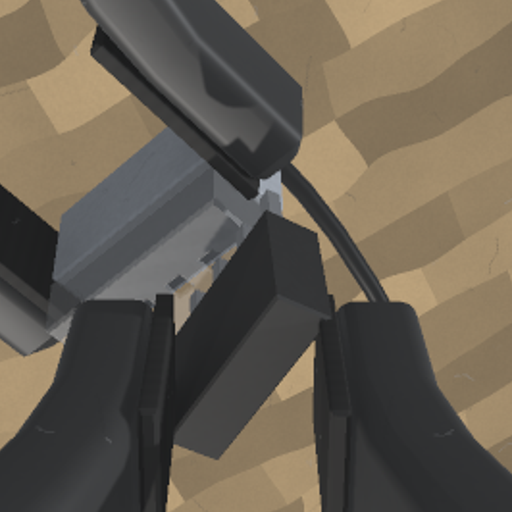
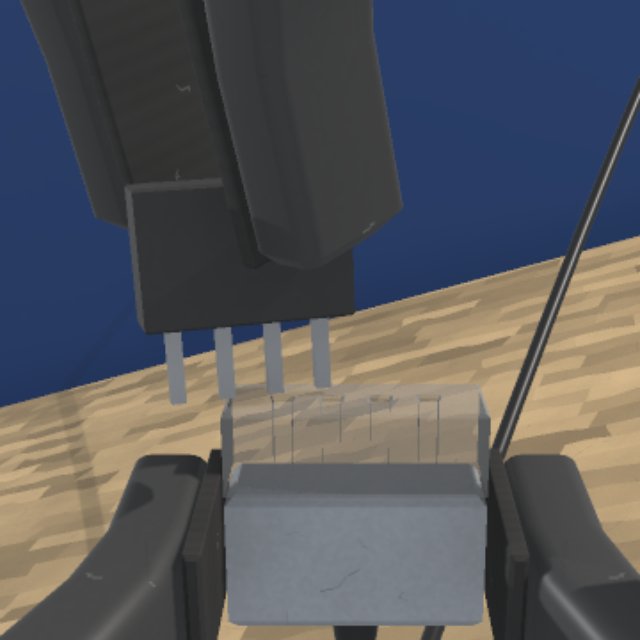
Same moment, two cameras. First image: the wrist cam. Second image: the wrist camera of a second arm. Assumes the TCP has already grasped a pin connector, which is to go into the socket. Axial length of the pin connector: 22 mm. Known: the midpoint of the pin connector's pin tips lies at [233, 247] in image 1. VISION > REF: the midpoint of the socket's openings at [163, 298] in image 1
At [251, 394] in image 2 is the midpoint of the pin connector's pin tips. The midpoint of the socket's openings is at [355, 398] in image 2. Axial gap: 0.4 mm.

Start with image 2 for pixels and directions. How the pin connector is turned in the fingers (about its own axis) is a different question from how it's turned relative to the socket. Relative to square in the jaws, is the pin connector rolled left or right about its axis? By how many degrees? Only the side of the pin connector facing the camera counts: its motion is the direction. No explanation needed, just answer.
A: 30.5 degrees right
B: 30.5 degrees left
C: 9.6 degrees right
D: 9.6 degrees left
B
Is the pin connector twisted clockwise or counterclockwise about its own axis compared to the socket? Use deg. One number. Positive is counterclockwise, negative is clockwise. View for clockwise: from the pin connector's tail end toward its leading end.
16.2
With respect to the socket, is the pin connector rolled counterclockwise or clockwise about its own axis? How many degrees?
counterclockwise, 16.2 degrees
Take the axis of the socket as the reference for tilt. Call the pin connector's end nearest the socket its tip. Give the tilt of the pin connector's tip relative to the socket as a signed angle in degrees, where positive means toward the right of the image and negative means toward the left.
+2.1°
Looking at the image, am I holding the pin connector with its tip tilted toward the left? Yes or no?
No
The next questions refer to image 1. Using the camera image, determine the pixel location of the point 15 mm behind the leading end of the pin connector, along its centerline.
[241, 337]
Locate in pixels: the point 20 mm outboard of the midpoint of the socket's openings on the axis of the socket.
[159, 425]
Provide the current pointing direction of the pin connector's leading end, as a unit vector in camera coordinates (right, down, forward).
[-0.05, -0.63, 0.78]
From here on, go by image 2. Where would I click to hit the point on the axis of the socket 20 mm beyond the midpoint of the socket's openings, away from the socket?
[355, 202]
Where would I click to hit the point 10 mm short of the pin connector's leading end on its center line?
[245, 298]
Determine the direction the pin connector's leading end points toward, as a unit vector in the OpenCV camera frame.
[0.04, 0.94, 0.33]
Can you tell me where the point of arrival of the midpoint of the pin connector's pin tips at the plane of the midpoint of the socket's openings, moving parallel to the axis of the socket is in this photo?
[251, 398]
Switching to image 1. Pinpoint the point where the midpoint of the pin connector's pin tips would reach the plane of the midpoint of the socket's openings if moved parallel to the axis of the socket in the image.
[233, 245]
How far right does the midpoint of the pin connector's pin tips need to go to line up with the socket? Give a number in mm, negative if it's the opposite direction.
-8
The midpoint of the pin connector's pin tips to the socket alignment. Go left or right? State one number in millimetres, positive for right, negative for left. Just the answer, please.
-8
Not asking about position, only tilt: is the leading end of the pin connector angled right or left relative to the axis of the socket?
left
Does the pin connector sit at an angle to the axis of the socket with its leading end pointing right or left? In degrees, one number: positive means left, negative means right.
2.3
